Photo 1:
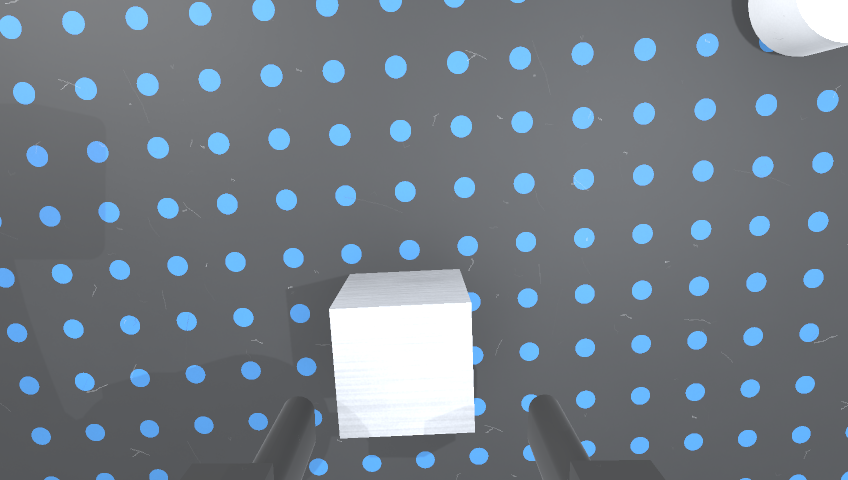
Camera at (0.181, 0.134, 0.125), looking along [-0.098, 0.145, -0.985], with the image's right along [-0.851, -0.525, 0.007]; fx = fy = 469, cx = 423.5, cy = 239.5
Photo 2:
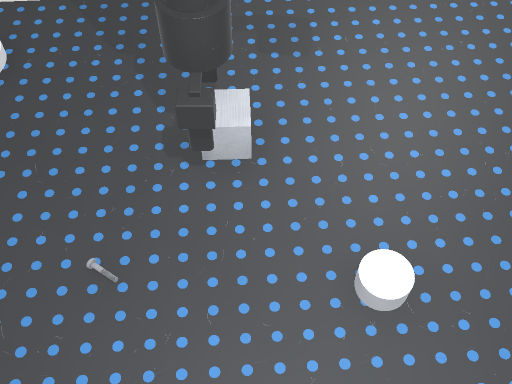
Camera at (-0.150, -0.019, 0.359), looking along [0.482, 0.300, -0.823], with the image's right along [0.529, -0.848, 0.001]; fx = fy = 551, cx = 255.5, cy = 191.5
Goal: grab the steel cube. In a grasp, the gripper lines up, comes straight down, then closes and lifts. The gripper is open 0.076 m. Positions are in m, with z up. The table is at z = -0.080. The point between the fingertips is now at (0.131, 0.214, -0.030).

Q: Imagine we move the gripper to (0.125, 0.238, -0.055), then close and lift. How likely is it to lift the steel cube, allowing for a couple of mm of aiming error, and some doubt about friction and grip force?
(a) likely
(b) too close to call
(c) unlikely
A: c

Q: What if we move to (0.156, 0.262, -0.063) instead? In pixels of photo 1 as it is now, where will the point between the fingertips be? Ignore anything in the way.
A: (316, 438)

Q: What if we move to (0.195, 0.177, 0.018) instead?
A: (274, 284)

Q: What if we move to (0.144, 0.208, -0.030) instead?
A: (400, 393)

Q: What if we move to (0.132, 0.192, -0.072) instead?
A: (445, 330)
